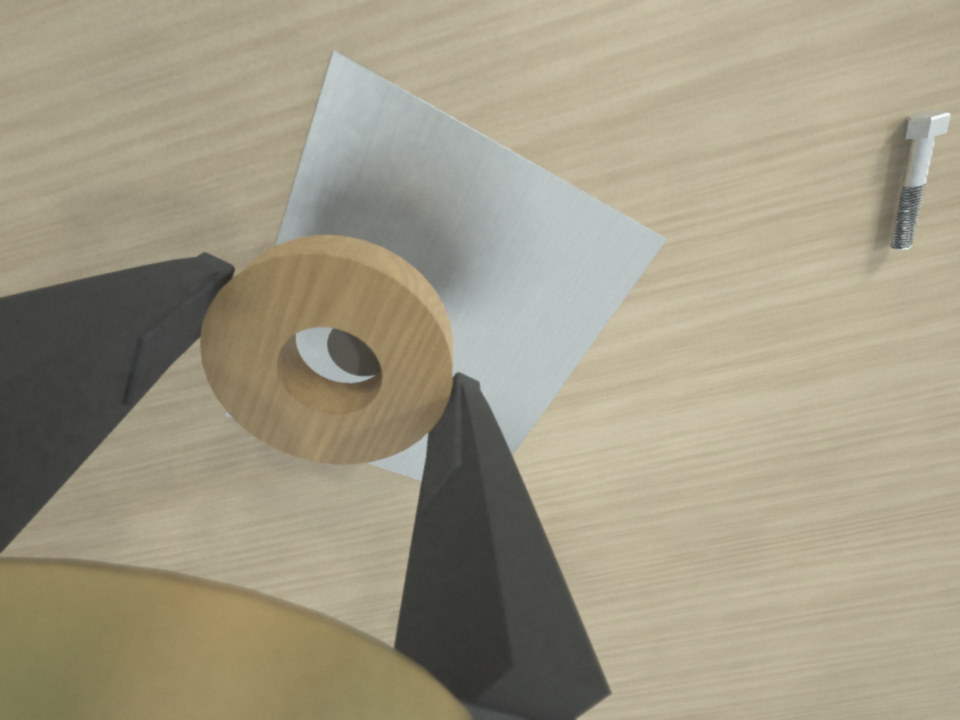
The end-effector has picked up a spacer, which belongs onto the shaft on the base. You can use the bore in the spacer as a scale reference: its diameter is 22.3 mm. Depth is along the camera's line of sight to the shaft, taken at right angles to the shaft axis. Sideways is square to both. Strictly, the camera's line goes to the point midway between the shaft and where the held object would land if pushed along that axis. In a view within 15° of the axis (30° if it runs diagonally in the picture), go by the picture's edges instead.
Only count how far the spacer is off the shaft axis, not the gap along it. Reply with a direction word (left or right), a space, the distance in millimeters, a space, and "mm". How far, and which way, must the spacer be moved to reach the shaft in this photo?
right 4 mm

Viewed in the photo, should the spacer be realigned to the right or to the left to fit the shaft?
Right
